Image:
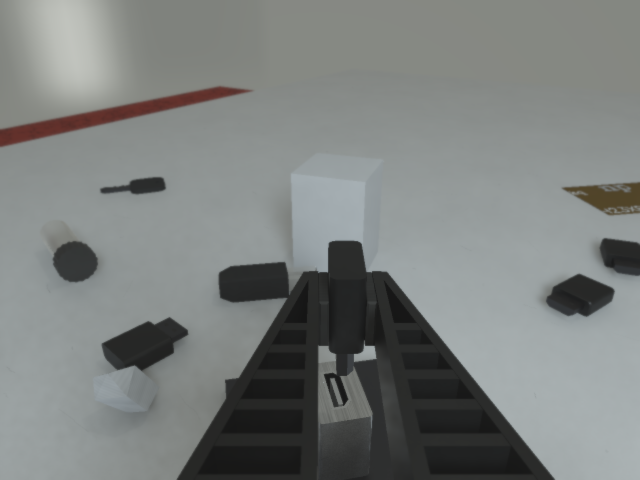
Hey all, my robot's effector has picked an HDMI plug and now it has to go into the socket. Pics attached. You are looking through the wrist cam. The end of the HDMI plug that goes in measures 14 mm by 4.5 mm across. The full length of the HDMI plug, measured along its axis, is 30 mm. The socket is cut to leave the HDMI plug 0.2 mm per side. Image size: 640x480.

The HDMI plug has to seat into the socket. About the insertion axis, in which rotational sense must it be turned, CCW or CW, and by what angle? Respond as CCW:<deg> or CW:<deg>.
CCW:12
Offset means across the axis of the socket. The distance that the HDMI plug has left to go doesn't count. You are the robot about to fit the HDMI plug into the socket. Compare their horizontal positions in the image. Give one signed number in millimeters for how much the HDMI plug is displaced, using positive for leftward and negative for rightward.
-2 mm
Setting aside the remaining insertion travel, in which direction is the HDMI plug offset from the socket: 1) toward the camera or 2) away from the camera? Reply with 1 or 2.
1
